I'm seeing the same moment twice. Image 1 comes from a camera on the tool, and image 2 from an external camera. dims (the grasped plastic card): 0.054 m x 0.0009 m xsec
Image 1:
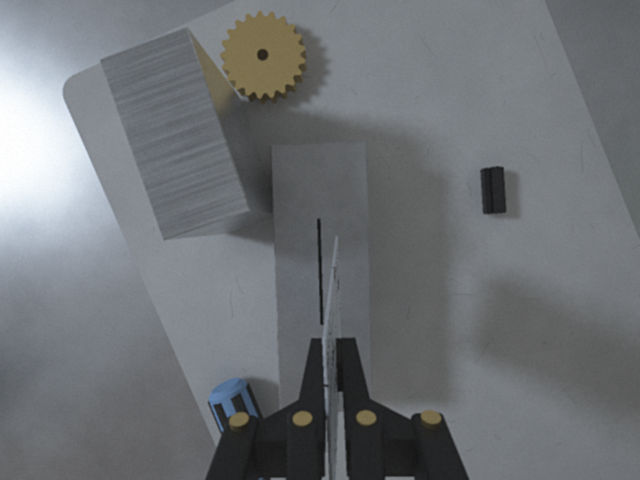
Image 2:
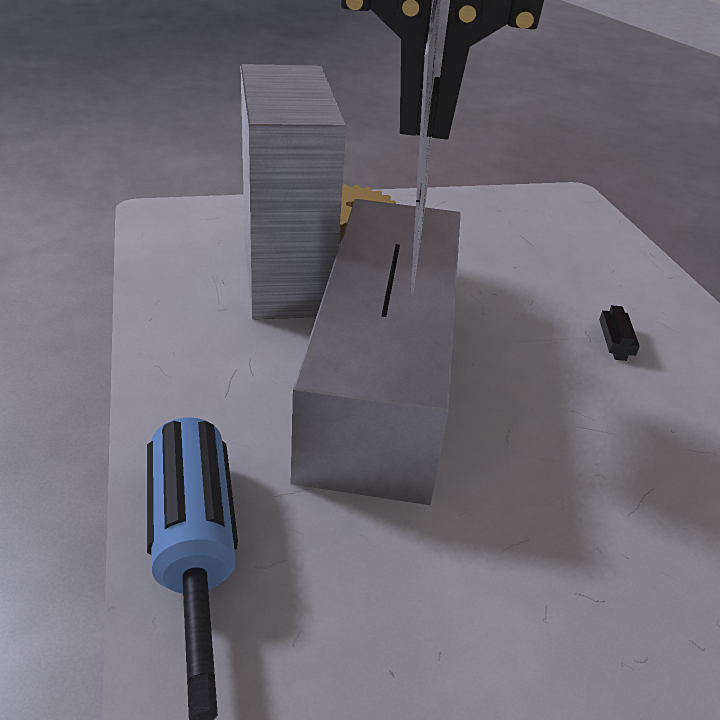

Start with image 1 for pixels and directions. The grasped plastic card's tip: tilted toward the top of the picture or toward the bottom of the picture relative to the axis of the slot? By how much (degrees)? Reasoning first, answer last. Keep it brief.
Tip at (338, 292)
50 mm back along its center line: (334, 353)
If it were straight, that would be at (340, 319)
The difference has a component of 35.3 px toward the bottom of the picture
At about 2.96 px/mm, that's 35.3 / 2.96 = 11.9 mm
Its tail end leans asin(11.9 / 50) = 14° that way, so its tip points toward the top of the picture
Final answer: up, 14 deg

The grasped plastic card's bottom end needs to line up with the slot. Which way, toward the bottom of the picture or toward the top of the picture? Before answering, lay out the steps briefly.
Tip at (338, 292), slot at (320, 272)
Gap along the axis ≈ 21.1 mm
Pushed straight in, it lands at (337, 284)
Its miss has a component of 12.6 px toward the bottom of the picture
Scale that way ≈ 1.93 px/mm
Offset = 12.6 / 1.93 = 6.5 mm
Final answer: up

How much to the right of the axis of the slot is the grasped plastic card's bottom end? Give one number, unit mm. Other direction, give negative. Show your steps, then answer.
Tip at (338, 292), slot at (320, 272)
Gap along the axis ≈ 21.1 mm
Pushed straight in, it lands at (337, 284)
Its miss has a component of 17.6 px right
Scale that way ≈ 1.95 px/mm
Offset = 17.6 / 1.95 = 9.0 mm
Final answer: 9.0
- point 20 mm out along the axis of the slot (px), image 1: (319, 277)
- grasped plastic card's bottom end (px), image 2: (419, 240)
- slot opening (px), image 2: (391, 277)
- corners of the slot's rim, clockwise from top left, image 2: (395, 244), (400, 245), (386, 316), (381, 315)
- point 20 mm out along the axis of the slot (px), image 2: (396, 231)
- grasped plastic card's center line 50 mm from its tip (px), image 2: (427, 119)
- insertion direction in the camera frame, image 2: [-0.07, 0.79, 0.61]
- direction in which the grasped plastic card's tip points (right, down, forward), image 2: [0.01, 0.63, 0.78]
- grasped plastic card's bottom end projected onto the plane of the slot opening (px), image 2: (412, 290)

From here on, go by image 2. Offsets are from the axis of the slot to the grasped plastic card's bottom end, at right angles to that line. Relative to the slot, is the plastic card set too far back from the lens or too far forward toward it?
Too far forward toward the lens, 7.0 mm.

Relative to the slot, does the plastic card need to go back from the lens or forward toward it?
Back from the lens, 7.0 mm.
